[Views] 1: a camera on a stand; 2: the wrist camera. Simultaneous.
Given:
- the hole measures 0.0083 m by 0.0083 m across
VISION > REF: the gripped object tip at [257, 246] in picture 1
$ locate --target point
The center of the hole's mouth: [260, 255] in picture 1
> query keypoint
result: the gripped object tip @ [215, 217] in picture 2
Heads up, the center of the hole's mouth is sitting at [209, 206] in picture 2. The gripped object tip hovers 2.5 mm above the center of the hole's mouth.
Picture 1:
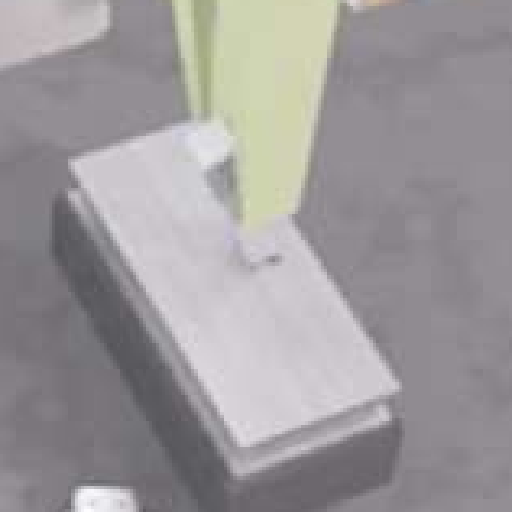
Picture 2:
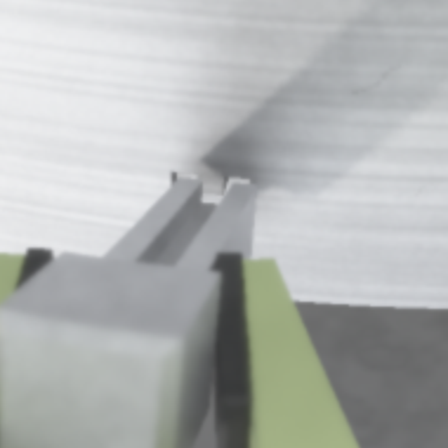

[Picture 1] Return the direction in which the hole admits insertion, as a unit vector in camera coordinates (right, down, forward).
[-0.05, 0.56, 0.83]
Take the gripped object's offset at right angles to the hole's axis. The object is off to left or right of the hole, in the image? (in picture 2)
Right
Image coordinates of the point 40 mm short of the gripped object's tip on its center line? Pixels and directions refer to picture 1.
[220, 162]
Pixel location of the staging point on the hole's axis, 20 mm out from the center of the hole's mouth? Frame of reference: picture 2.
[165, 323]
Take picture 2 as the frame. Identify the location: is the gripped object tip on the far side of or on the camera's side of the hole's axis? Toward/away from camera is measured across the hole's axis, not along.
Camera's side
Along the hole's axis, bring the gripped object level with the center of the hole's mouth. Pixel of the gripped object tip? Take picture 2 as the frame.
[220, 204]
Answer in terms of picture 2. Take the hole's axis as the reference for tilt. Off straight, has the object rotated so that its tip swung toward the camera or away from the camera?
Away from the camera
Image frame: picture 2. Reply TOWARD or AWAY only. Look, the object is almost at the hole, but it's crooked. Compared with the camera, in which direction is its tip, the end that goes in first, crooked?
AWAY
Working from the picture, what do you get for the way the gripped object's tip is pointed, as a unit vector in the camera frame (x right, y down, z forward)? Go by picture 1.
[0.27, 0.42, 0.86]
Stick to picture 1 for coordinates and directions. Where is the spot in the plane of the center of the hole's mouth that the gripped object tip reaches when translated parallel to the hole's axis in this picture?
[256, 253]
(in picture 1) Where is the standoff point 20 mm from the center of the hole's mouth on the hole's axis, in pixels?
[268, 203]
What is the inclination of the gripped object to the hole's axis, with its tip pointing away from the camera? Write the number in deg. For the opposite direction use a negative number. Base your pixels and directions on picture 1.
11
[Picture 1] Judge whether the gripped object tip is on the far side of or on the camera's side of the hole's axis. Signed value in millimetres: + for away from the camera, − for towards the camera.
0.6
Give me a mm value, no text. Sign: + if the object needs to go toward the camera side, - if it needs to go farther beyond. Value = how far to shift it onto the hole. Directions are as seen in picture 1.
0.6
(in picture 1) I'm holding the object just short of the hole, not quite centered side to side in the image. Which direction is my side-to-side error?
Leftward.
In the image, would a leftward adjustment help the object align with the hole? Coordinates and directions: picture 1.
No
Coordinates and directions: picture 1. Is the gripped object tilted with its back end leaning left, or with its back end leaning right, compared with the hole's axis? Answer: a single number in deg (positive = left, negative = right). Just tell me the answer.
17
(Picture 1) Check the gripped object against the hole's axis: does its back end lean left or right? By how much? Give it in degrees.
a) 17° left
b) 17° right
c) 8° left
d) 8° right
a
